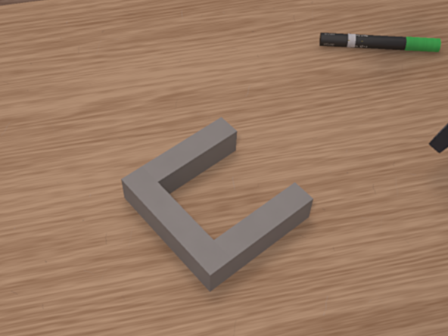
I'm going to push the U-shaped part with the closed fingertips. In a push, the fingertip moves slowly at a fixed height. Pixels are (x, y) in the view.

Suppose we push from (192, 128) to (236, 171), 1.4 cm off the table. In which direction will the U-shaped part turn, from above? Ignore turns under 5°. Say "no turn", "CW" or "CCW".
CW
